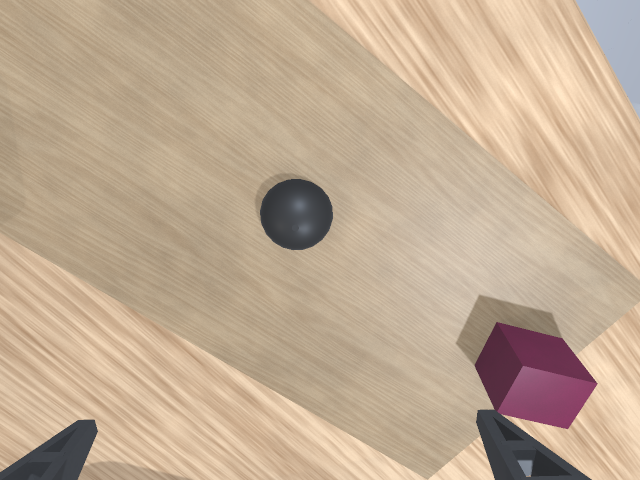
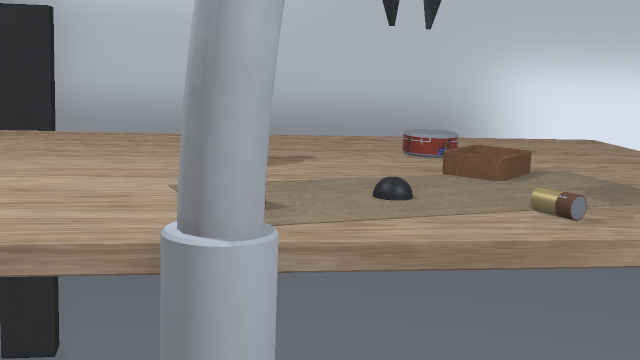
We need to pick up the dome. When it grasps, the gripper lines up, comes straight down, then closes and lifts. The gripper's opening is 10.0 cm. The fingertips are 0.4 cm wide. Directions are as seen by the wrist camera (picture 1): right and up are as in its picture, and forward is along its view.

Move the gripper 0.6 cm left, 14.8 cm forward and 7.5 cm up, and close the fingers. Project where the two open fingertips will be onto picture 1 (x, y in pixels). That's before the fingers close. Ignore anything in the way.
(206, 193) and (383, 189)

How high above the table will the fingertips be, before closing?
1.7 cm

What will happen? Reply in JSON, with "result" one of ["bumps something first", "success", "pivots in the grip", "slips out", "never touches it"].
{"result": "never touches it"}

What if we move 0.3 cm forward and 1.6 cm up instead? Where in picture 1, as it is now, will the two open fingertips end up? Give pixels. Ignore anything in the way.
(102, 360) and (472, 350)

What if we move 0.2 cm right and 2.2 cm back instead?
(59, 463) and (519, 452)

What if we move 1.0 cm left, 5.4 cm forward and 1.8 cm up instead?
(136, 322) and (404, 316)
